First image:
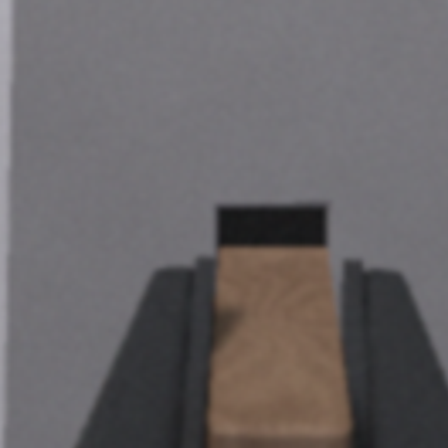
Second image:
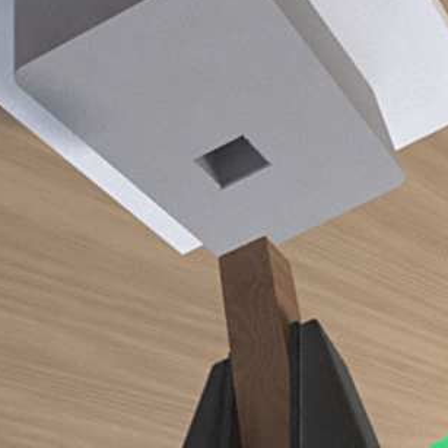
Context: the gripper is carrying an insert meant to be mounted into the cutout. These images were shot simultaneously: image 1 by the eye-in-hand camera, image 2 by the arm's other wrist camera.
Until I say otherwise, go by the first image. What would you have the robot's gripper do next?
Tilt the insert's back end 4.5° up in the image, pivoting on its tip. Move the insert 1.0 mm down in the image. Then push it straight in.
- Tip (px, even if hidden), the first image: x=272, y=300
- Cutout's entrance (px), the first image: x=272, y=264
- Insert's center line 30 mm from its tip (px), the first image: x=276, y=424
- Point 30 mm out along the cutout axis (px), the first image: x=272, y=336
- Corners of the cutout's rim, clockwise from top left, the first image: x=217, y=207, x=327, y=206, x=327, y=321, x=216, y=321
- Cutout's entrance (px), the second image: x=231, y=163
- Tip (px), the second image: x=253, y=257
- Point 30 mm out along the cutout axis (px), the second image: x=260, y=299
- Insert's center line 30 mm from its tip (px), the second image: x=280, y=416
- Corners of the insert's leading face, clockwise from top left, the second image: x=221, y=255, x=263, y=235, x=285, y=259, x=244, y=278
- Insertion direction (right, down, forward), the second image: [-0.21, -0.66, 0.72]
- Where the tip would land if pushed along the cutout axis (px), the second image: x=234, y=165
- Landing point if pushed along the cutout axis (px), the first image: x=273, y=253
